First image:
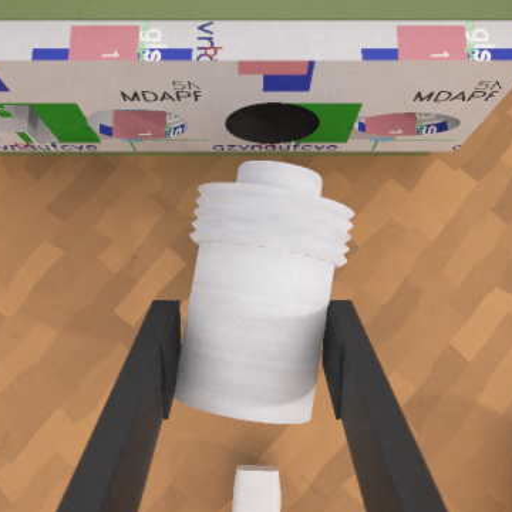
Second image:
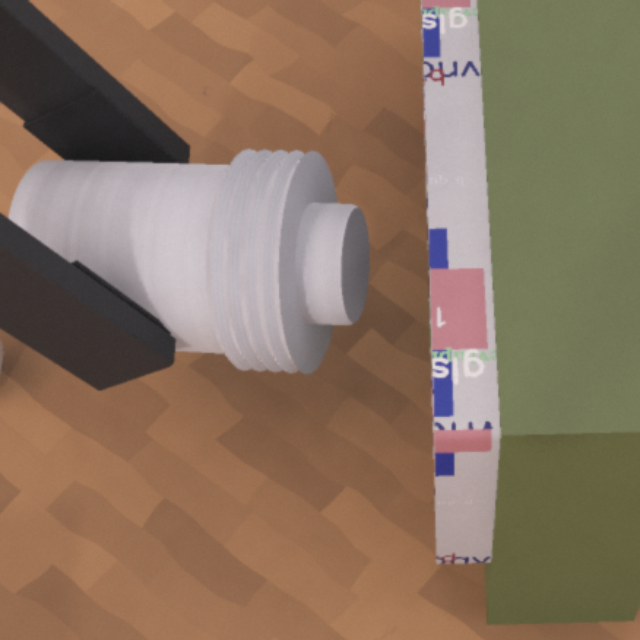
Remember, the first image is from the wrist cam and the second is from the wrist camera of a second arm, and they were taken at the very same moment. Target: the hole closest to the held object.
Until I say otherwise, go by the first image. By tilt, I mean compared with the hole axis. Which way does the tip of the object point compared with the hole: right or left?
Right
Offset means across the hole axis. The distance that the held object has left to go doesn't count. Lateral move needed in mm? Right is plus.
-2.2 mm
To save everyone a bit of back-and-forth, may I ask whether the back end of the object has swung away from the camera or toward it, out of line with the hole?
Away
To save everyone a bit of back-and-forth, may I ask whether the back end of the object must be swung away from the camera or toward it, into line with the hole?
Toward
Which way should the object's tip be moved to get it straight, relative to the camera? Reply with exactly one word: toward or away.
away
